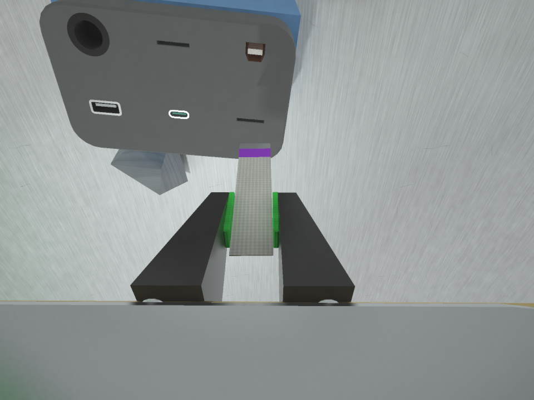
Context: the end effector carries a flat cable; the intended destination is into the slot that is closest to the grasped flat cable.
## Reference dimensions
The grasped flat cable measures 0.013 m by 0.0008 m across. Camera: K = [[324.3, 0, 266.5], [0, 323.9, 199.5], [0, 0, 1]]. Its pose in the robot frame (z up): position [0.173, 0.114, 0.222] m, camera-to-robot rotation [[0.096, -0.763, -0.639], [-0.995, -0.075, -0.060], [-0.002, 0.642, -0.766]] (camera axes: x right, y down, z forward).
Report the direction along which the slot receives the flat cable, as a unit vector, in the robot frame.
[0.00, 0.00, -1.00]

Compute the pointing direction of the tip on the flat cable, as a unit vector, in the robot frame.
[0.04, 0.01, -1.00]

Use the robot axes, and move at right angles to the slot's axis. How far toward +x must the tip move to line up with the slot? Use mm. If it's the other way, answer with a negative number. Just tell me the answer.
-3

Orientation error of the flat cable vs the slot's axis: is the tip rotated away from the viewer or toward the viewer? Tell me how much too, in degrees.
Toward, 2°

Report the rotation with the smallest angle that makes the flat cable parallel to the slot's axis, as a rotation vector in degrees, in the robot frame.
[-1, 2, 0]

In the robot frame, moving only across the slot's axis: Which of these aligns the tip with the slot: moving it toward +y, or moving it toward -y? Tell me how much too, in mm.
+y, 3 mm

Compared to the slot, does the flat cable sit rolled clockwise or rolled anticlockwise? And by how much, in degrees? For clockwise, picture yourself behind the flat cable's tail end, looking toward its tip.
Anticlockwise, 6°

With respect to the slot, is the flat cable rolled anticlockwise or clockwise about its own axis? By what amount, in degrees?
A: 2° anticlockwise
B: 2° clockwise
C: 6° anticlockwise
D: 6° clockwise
C

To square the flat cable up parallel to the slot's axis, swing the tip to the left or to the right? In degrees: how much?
Right, 1°

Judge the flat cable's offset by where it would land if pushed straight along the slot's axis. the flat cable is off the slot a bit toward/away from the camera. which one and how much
toward, 3 mm

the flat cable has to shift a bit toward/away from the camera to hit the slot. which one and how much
away, 3 mm

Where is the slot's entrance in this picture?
[250, 120]

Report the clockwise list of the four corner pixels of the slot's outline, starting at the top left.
[236, 118], [264, 120], [263, 123], [236, 120]

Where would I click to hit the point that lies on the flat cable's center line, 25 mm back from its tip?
[253, 180]

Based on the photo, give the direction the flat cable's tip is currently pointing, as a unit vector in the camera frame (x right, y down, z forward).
[-0.01, -0.67, 0.74]

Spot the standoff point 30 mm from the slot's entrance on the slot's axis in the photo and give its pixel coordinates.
[247, 152]

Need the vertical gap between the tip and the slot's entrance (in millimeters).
27 mm

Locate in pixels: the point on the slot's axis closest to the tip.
[247, 149]

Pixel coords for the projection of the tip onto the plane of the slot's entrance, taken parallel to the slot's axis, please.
[256, 116]
